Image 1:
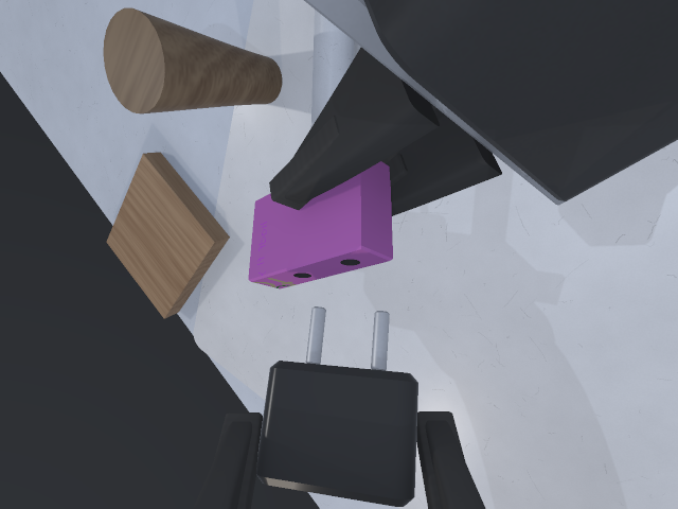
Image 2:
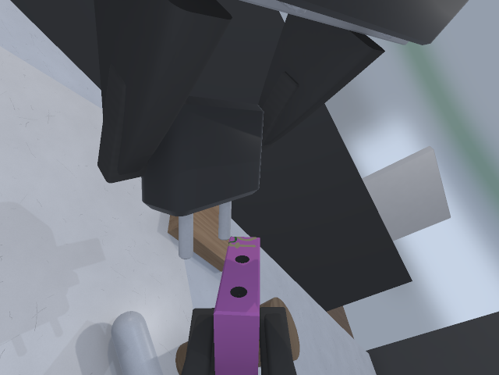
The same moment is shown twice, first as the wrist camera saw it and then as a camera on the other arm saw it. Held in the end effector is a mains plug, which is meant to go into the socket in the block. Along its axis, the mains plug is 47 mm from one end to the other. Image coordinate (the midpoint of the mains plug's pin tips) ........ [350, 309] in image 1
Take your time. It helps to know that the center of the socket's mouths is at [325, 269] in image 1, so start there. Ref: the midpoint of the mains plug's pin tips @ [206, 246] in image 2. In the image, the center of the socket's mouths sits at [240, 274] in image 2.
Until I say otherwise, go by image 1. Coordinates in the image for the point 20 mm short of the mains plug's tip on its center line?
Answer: [344, 379]

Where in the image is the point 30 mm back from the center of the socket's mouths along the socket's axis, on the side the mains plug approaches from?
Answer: [322, 379]

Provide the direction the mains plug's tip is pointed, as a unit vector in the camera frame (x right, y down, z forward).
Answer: [0.10, -0.95, 0.30]

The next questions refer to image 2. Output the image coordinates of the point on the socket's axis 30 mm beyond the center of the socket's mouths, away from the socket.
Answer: [241, 191]

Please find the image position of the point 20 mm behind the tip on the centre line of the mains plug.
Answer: [207, 189]

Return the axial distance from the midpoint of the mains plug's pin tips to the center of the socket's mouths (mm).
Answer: 9.7

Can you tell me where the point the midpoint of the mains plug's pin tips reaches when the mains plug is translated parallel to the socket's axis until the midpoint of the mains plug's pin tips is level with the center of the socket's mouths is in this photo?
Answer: [207, 271]

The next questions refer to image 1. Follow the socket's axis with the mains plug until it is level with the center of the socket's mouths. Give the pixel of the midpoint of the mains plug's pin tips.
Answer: [350, 278]

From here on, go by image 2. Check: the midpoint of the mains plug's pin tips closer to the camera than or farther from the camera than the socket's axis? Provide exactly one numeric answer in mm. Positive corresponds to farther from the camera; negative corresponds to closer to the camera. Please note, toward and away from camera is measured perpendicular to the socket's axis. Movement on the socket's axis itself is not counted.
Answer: 2.2

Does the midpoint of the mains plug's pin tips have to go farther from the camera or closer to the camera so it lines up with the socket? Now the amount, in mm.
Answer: 2.2 mm closer

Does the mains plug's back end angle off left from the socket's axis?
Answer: no

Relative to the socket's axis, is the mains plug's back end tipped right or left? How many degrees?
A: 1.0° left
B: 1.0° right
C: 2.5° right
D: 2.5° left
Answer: C

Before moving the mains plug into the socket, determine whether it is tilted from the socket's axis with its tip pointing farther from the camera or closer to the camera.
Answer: closer

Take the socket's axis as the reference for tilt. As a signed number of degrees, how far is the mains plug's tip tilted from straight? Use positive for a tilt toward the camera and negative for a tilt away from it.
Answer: +4.6°

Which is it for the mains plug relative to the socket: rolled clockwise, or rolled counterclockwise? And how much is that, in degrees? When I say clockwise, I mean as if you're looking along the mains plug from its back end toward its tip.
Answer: 32.2° clockwise

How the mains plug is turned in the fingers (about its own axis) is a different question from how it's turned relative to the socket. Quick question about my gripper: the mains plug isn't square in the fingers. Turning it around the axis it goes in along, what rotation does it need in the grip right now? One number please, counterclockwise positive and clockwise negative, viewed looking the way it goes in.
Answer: -10.1°

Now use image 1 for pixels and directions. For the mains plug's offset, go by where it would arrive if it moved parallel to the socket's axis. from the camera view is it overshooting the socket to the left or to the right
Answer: to the right

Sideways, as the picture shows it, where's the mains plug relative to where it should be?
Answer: Too far right
